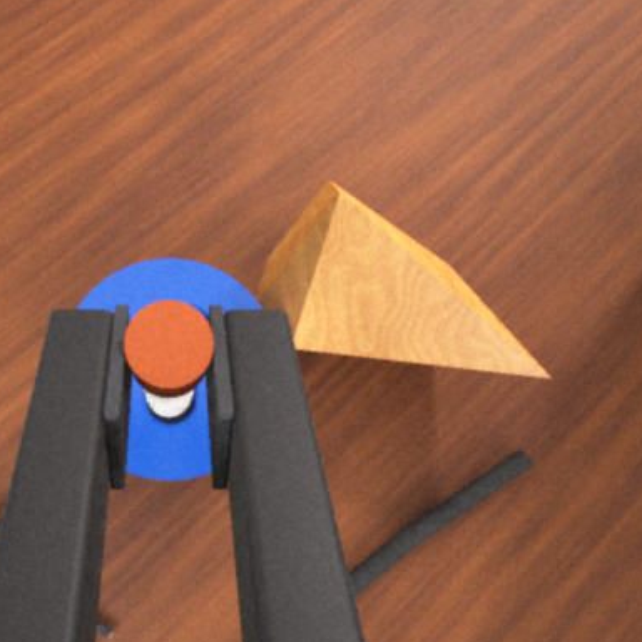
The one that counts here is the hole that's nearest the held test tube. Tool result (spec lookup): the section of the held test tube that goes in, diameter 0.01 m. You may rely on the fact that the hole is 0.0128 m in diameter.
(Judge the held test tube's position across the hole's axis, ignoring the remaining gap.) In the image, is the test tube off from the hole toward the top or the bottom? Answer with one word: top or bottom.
bottom

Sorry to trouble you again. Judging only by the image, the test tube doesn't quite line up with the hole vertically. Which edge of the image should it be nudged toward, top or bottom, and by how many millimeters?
Top, 1.6 mm

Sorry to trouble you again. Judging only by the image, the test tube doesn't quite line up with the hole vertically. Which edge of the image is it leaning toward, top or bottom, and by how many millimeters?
Bottom, 1.6 mm
